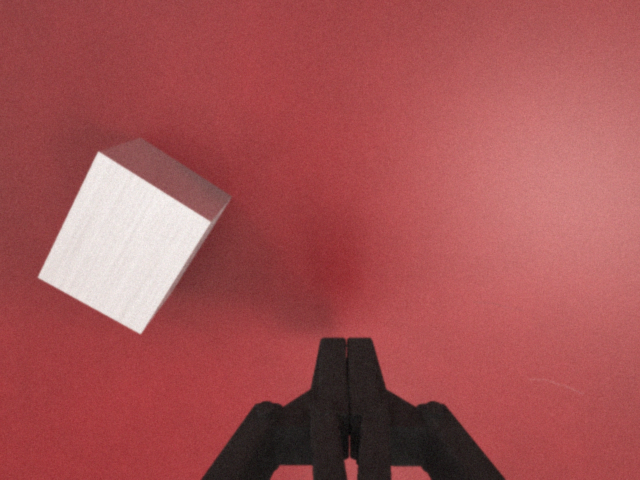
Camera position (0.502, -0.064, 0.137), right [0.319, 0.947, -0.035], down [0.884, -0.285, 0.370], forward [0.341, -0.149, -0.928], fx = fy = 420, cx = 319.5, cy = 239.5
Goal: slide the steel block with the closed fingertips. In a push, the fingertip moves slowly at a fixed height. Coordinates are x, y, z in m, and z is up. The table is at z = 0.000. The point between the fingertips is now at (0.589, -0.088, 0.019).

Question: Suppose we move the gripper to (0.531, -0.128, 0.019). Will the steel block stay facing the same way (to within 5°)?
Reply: No.
